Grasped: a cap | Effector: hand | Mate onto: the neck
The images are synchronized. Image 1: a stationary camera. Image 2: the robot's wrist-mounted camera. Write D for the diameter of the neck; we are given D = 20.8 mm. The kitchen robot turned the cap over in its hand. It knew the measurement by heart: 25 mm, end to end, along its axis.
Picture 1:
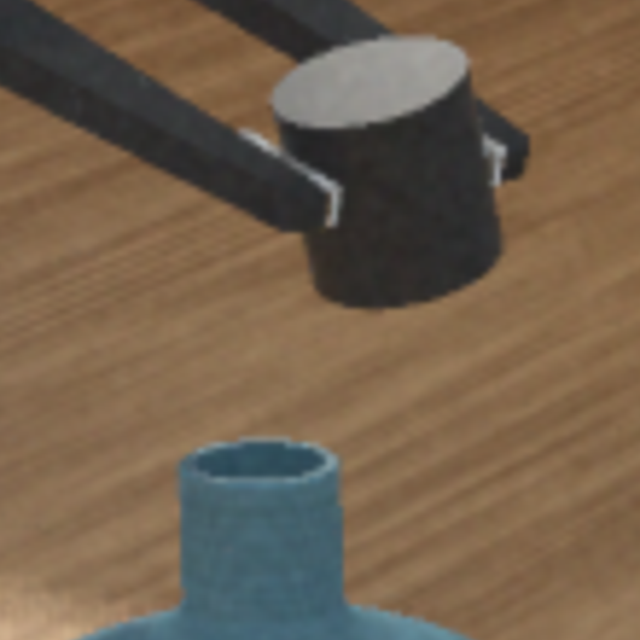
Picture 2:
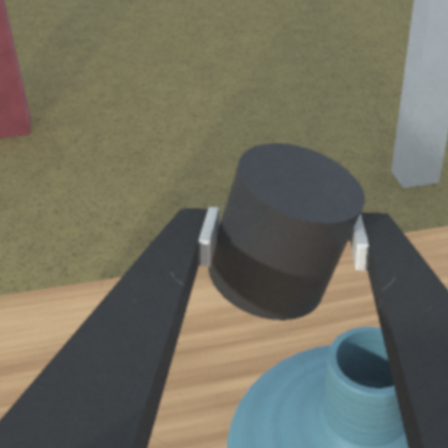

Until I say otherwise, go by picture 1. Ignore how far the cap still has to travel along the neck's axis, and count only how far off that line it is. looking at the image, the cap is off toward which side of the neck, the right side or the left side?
the right side
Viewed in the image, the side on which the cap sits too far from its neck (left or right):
Right
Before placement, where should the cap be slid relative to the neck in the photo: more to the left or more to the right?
It should be slid more to the left.
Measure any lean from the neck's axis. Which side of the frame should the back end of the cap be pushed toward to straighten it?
Right
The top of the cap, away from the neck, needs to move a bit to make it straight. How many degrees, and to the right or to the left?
11° to the right
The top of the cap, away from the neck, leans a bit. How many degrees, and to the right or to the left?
11° to the left
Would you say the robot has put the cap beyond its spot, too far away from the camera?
Yes
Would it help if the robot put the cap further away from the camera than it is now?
No
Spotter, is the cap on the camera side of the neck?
No
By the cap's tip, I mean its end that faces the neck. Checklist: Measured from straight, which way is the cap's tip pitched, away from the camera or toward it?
The tip is pitched 11° away from the camera.
